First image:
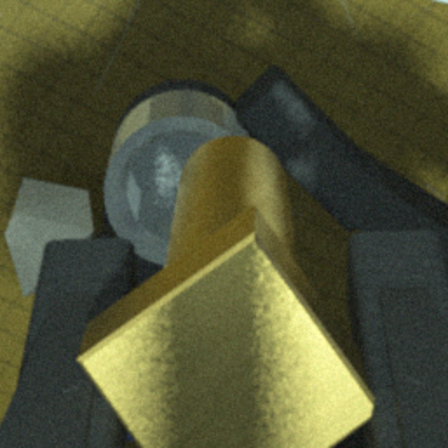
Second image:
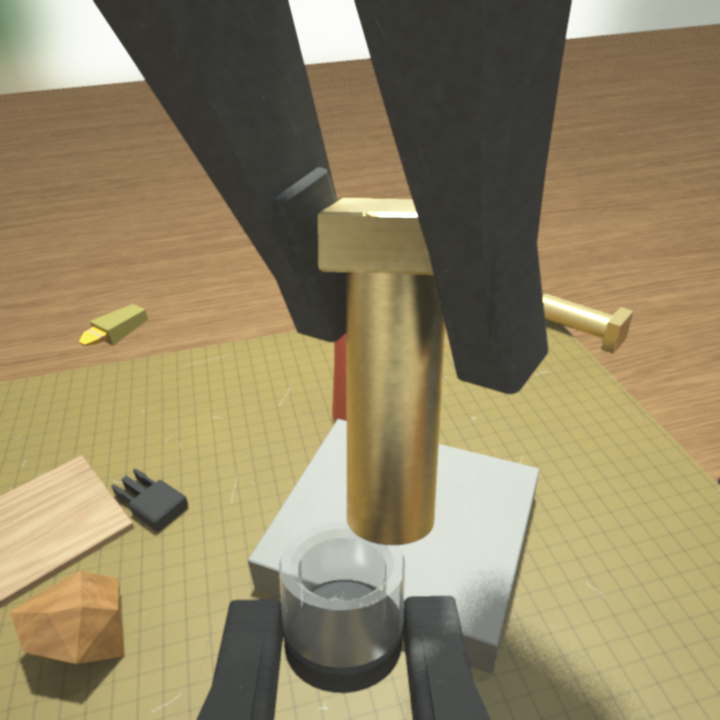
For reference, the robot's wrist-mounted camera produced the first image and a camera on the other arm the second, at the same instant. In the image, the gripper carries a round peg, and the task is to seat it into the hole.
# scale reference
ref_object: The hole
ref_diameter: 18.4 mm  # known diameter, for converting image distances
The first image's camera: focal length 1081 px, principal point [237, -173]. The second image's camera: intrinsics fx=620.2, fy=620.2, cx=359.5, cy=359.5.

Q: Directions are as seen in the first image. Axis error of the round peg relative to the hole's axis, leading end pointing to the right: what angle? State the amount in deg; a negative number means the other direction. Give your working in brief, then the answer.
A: Leading end at [232, 190]
50 mm back along its center line: [230, 341]
If it were straight, that would be at [248, 364]
The difference has a component of 17.1 px to the left
At about 8.99 px/mm, that's 17.1 / 8.99 = 1.9 mm
Its rear end leans asin(1.9 / 50) = 2° that way, so its leading end points to the right
=> 2

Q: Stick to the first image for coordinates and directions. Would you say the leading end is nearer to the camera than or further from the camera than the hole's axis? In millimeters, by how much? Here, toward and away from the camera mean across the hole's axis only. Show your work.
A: The first image: leading end at [232, 190], hole at [181, 191]
The second image: leading end at [390, 518], hole at [342, 561]
Let g be the gap along the axis, d the offset away from the first image's camera, and s the offset to the right in the first image
s ≈ 8.4 mm
In the first image it looks -0.4 mm out along the axis: 0.37 g + 0.93 d - 0.06 s = -0.4
In the second image it looks 7.8 mm out along the axis: 0.75 g - 0.48 d - 0.46 s = 7.8
Solving: g = 12.5 mm, d = -4.8 mm
=> 4.8 mm nearer

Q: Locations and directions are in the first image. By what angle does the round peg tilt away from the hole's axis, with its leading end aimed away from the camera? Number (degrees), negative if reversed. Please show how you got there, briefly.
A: If it were straight, the round peg would be seen about 22° from end-on
It's seen about 19° from end-on
Its rear end leans 22 - 19 = 3° nearer to the camera, so its leading end points further from the camera
=> 3
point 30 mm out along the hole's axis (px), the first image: [178, 274]
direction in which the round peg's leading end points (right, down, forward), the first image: [0.00, 0.00, 1.00]
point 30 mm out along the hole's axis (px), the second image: [340, 435]
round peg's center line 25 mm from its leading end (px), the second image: [393, 401]
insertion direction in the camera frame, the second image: [0.00, 0.92, 0.40]
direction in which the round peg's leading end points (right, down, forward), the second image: [-0.01, 0.94, 0.34]
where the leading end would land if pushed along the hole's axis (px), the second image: [389, 568]
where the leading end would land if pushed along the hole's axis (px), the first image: [230, 161]

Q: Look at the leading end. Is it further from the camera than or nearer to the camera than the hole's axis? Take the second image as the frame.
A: nearer

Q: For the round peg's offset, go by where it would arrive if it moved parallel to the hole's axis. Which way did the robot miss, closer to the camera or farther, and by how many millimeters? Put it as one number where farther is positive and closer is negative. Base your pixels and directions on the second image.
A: -1.8 mm

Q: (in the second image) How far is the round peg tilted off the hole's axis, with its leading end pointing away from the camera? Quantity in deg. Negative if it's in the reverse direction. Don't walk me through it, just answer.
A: -4

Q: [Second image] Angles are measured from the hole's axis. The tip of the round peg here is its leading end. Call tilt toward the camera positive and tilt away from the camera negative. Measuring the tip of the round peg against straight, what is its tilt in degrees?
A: +4°
